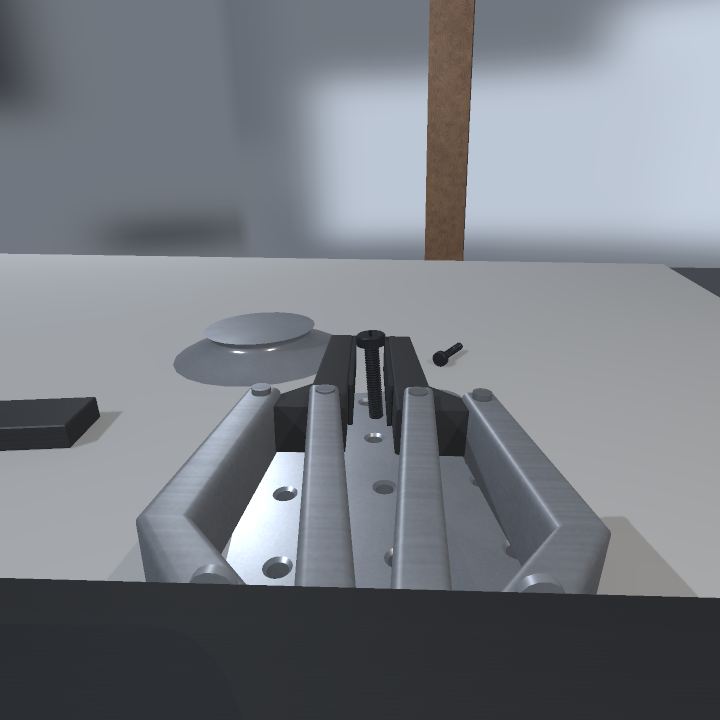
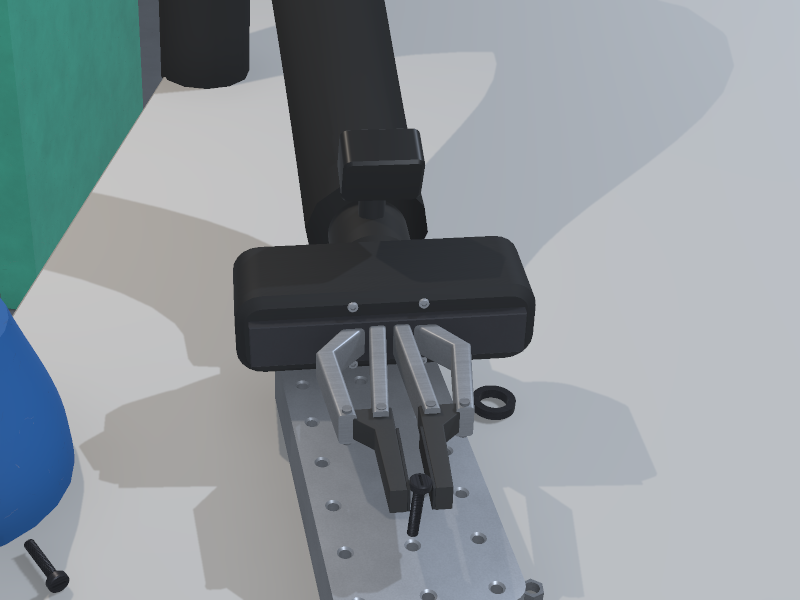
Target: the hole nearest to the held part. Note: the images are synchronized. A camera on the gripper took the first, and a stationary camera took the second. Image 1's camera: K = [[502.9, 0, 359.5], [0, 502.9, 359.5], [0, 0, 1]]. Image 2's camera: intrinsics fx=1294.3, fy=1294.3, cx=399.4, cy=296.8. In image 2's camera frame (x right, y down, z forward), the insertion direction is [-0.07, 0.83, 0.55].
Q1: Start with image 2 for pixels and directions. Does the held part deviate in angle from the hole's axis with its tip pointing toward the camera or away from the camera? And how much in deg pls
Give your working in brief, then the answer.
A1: If it were straight, the held part would be seen about 46° from end-on
It's seen about 47° from end-on
Its rear end leans 47 - 46 = 1° away from the camera, so its tip points toward the camera
So: 1° toward
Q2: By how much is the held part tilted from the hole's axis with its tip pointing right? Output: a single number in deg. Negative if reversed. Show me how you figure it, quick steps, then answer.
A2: Tip at (412, 533)
20 mm back along its center line: (418, 497)
If it were straight, that would be at (415, 497)
The difference has a component of 2.3 px right
At about 2.44 px/mm, that's 2.3 / 2.44 = 0.9 mm
Its rear end leans asin(0.9 / 20) = 3° that way, so its tip points left
So: -3
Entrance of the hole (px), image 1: (374, 437)
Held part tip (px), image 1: (376, 416)
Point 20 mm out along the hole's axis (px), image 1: (373, 384)
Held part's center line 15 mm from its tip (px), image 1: (373, 375)
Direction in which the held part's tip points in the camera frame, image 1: [0.07, 0.93, 0.35]
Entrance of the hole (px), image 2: (412, 545)
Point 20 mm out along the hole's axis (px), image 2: (416, 510)
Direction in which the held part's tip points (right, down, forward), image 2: [-0.11, 0.83, 0.55]
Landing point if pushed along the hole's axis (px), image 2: (411, 547)
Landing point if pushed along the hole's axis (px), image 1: (376, 436)
